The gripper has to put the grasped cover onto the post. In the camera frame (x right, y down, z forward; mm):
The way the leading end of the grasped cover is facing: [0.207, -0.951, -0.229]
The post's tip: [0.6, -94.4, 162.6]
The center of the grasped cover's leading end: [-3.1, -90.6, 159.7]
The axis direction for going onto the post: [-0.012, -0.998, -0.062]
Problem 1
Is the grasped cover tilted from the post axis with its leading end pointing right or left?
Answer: right
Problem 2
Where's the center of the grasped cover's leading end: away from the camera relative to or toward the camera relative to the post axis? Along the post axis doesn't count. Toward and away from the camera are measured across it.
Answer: toward
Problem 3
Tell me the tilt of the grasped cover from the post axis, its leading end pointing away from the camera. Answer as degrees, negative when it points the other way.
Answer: -10
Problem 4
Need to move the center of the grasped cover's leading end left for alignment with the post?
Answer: no
